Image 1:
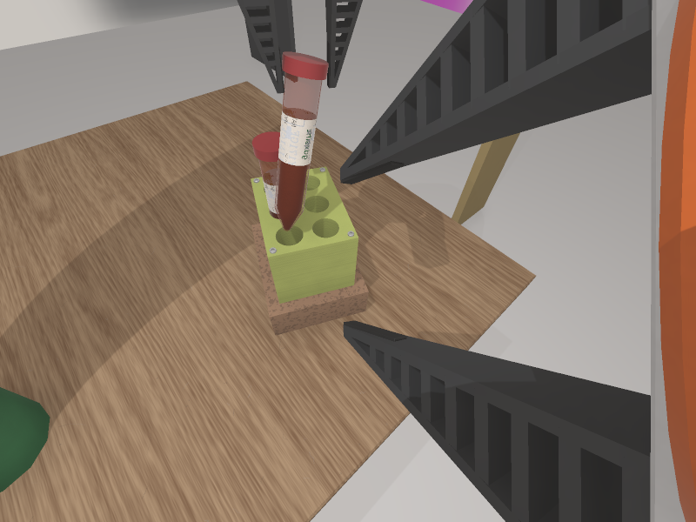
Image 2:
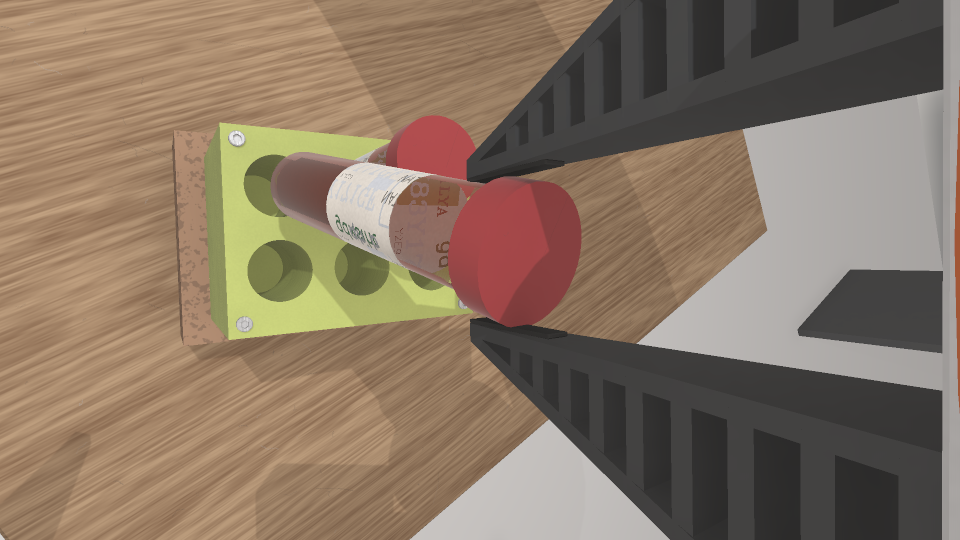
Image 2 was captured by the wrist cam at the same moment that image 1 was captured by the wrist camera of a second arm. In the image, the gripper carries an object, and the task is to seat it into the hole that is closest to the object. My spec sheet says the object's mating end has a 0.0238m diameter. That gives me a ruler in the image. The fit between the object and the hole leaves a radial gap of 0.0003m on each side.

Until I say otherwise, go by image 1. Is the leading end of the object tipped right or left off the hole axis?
left
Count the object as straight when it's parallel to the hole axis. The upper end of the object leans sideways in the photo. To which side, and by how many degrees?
Right, 13°
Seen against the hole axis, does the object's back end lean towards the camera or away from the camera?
away
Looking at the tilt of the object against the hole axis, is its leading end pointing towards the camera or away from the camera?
towards
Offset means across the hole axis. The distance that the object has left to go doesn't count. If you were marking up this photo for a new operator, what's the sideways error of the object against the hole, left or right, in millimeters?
Left, 1 mm
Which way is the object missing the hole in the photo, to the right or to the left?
It's missing it to the left.
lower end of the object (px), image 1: (286, 229)
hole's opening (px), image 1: (289, 235)
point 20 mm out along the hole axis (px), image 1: (286, 219)
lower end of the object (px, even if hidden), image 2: (282, 179)
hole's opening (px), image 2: (277, 185)
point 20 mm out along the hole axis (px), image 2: (288, 179)
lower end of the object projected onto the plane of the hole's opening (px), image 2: (278, 182)
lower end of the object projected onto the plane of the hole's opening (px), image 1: (287, 235)
